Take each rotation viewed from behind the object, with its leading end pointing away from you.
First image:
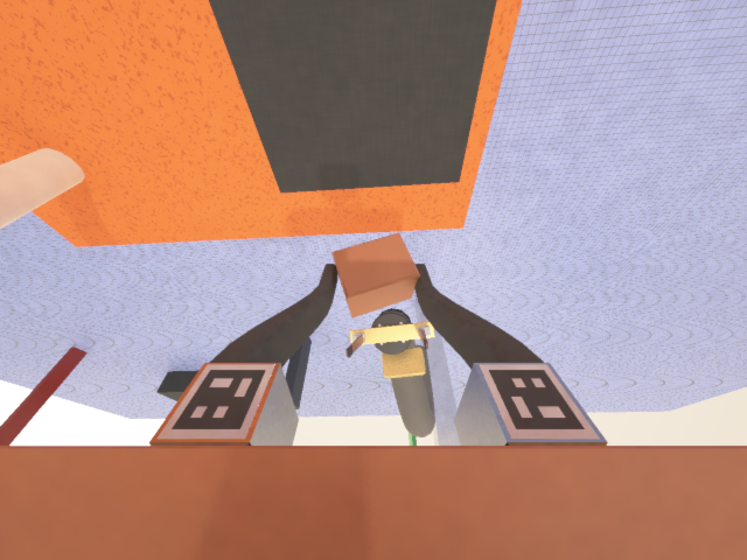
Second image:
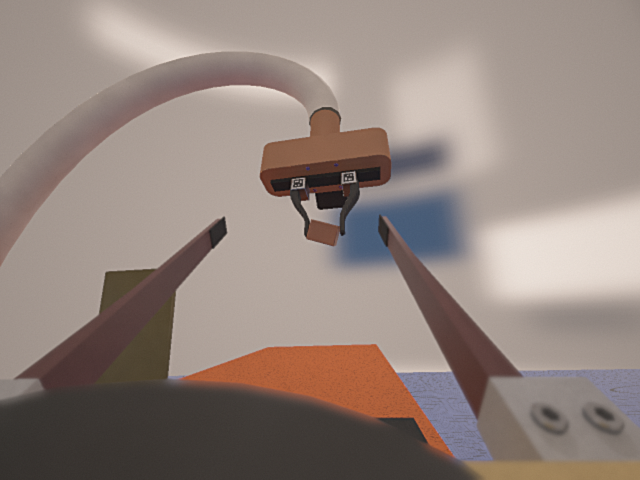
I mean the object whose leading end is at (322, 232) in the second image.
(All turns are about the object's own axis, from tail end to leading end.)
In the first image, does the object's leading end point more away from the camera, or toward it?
Away
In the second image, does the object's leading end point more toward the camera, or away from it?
Toward
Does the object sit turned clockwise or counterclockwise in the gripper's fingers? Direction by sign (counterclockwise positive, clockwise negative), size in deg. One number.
19
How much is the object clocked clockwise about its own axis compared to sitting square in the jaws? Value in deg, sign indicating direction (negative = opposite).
-19
